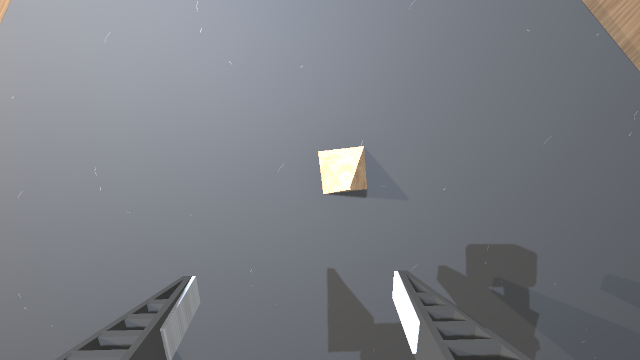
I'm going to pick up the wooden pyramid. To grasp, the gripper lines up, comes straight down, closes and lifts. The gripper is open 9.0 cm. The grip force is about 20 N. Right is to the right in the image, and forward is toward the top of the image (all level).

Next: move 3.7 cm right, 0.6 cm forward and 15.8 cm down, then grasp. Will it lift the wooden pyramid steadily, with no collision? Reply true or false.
true

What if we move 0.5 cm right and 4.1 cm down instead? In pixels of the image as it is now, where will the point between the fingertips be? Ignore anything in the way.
[308, 241]

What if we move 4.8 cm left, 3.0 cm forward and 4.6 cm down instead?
[215, 191]

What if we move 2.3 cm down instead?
[298, 258]

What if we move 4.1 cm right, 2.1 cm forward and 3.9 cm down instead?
[371, 210]
